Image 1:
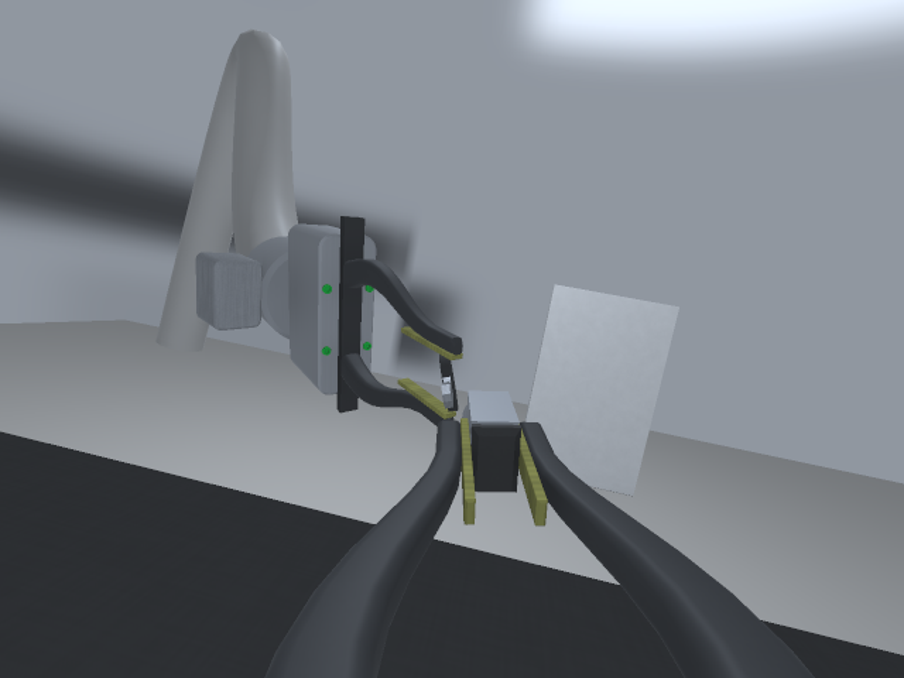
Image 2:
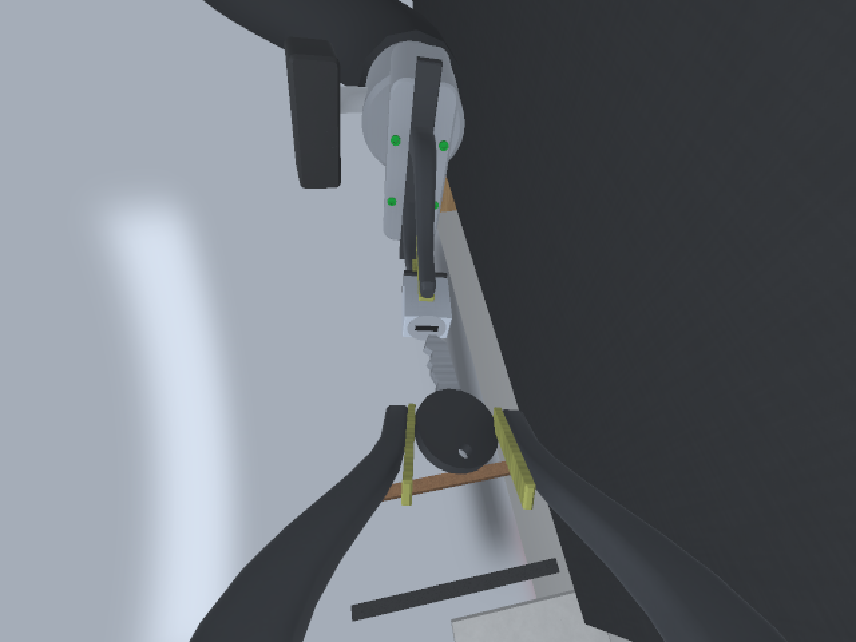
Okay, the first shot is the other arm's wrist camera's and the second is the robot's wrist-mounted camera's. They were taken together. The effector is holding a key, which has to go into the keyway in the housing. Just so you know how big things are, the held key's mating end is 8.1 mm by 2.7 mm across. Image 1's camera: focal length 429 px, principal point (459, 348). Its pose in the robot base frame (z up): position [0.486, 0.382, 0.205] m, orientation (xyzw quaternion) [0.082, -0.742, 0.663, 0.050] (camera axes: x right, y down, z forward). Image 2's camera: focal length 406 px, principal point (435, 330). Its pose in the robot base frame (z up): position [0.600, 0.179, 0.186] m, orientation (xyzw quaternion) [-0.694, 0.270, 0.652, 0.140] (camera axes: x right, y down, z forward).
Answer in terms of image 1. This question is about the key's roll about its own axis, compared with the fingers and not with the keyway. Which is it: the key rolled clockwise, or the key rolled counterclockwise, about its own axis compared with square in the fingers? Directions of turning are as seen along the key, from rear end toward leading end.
Clockwise
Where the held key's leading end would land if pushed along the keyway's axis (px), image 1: (446, 414)

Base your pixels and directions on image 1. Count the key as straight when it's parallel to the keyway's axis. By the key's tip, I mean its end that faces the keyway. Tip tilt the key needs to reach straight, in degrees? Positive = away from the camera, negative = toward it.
+10°

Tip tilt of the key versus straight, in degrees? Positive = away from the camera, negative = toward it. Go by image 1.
-10°

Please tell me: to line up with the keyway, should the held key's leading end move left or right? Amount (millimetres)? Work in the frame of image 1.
11 mm right
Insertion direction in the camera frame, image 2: [-0.06, -0.77, 0.64]
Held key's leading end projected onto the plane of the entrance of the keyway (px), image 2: (428, 306)
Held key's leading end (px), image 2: (431, 337)
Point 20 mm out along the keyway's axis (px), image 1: (481, 393)
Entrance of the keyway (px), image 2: (426, 328)
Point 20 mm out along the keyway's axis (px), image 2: (429, 374)
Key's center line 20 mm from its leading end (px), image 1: (448, 386)
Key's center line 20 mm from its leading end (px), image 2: (445, 391)

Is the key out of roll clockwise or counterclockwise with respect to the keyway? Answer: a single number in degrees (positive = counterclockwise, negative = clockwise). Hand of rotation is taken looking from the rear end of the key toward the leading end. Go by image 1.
-11

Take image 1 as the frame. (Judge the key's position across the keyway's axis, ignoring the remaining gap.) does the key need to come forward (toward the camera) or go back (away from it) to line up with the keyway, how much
back, 2 mm

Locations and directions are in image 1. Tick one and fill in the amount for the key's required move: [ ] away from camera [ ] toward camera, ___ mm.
Away from camera, 2 mm
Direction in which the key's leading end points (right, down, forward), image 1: [0.01, 0.09, -1.00]
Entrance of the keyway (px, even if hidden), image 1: (486, 418)
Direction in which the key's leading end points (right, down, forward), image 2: [-0.22, -0.78, 0.59]
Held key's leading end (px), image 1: (446, 397)

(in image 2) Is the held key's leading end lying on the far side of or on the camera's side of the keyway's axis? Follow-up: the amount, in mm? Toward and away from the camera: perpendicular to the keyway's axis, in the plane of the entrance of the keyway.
12 mm to the camera's side
